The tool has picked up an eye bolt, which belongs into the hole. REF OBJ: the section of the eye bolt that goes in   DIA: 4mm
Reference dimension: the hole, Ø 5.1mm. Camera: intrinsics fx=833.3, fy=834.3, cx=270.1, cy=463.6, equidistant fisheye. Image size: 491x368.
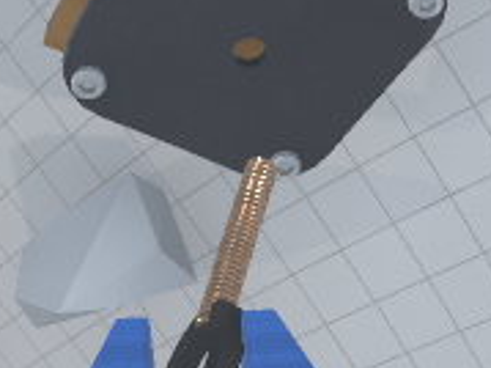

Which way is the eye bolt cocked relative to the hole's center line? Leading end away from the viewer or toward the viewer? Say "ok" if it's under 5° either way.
Toward
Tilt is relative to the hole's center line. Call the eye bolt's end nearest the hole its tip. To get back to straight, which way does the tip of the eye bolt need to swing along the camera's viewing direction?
Away from the camera
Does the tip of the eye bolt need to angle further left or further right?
Further left
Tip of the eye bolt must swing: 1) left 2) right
1
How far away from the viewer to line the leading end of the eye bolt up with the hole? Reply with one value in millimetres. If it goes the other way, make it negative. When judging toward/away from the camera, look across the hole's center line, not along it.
-1.3
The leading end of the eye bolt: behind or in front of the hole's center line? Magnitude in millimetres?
1.3 mm behind
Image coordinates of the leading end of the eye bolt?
(262,167)
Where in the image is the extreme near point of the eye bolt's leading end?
(259,156)
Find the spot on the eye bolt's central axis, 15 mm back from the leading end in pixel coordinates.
(231,265)
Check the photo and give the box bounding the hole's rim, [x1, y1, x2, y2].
[232, 38, 267, 67]
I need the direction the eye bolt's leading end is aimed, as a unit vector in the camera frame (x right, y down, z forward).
[0.23, -0.92, 0.33]
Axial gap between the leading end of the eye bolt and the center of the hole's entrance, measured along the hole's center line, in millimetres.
25.8 mm
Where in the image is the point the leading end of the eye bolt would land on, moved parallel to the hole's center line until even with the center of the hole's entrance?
(246,61)
